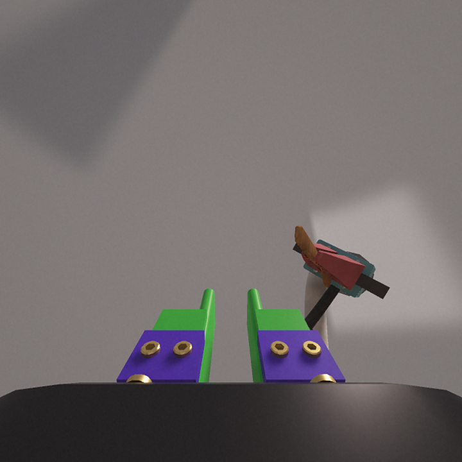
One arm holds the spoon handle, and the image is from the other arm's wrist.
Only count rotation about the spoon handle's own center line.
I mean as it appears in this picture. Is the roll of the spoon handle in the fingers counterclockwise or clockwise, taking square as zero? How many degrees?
Counterclockwise, 28 deg
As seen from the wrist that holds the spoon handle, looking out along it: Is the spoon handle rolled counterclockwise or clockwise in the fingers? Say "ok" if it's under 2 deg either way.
Clockwise
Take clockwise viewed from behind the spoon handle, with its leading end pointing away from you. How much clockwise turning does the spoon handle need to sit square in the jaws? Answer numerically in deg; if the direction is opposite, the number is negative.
-28
